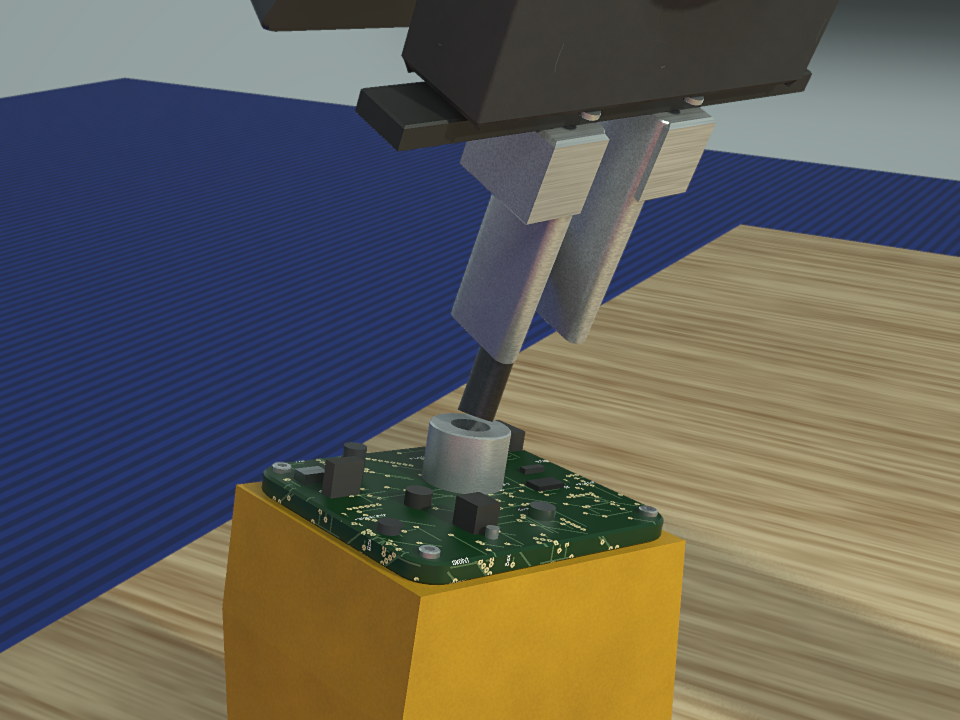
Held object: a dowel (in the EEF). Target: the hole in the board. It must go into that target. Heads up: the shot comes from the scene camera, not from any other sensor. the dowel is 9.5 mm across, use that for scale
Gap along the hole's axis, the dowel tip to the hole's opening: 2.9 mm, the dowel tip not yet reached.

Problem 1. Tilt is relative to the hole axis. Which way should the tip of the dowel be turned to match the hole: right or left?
Right
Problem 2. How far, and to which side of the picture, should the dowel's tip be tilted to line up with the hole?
11° to the right
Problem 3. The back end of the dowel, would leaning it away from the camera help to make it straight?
No
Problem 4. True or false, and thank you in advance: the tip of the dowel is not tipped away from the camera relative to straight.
True
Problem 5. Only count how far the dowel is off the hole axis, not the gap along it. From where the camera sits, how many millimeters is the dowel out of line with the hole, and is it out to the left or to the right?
1 mm, to the right
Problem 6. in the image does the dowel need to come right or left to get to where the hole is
left
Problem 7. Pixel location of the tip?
(475, 415)
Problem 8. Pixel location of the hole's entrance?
(470, 425)
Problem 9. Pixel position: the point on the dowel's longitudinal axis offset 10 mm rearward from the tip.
(488, 378)
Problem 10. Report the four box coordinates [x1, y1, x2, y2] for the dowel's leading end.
[457, 409, 493, 422]
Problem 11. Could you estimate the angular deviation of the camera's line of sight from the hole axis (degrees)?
74
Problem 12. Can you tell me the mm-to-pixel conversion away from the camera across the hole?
1.1
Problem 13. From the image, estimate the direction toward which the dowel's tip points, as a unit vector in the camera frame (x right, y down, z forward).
[-0.33, 0.94, 0.01]
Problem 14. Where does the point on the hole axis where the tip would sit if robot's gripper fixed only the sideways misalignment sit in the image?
(472, 414)
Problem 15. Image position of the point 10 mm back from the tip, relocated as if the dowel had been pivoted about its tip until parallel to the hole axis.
(481, 377)
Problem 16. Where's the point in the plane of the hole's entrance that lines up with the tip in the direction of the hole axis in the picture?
(473, 426)
